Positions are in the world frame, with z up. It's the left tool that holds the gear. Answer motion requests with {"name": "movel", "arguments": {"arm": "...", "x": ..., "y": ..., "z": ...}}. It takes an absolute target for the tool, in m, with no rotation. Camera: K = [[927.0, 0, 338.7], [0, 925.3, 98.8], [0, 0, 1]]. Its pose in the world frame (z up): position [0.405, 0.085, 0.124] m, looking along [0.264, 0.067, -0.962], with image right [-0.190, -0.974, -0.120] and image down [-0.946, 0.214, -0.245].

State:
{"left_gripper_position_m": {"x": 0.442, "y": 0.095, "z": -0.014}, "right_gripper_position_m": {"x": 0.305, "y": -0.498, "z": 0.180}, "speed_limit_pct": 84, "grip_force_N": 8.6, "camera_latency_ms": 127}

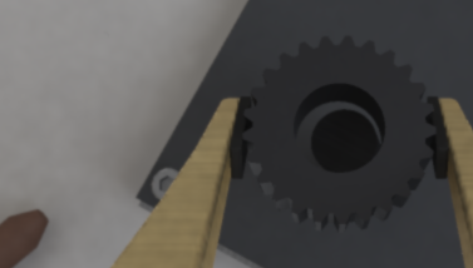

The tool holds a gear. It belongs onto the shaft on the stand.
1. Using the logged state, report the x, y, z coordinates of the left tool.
{"x": 0.442, "y": 0.095, "z": -0.014}

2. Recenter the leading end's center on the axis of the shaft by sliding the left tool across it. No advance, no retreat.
{"name": "movel", "arguments": {"arm": "left", "x": 0.444, "y": 0.095, "z": -0.014}}

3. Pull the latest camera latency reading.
127 ms
